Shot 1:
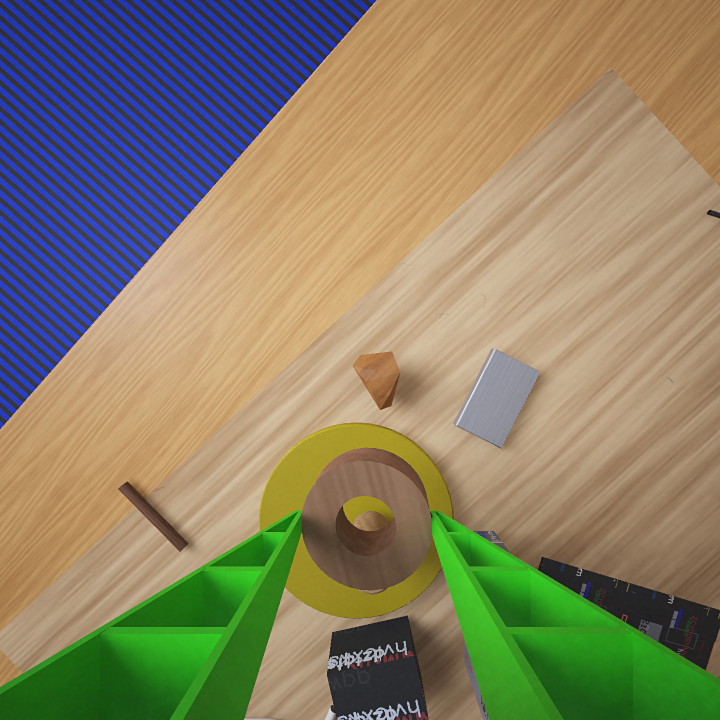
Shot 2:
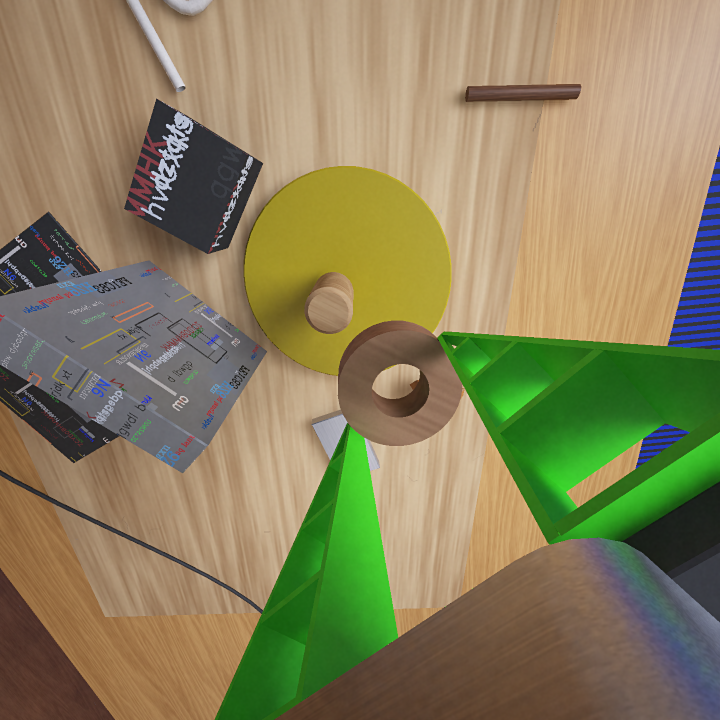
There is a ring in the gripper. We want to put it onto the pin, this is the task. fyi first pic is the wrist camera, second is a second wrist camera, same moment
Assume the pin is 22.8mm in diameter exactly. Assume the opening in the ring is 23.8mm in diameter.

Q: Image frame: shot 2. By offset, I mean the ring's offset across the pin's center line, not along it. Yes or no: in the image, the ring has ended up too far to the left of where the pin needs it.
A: No
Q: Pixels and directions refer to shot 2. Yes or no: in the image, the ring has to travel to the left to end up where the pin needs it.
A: Yes
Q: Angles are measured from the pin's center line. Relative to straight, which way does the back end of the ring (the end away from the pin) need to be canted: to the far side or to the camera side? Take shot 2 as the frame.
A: Far side
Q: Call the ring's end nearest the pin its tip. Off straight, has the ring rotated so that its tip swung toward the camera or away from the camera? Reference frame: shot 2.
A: Away from the camera
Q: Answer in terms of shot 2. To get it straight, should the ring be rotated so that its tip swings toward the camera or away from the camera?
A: Toward the camera
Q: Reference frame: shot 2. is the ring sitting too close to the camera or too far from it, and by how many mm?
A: too far from the camera, 26.9 mm
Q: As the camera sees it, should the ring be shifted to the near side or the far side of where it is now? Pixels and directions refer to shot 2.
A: the near side
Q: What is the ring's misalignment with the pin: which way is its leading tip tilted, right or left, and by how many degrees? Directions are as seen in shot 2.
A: Left, 2 degrees
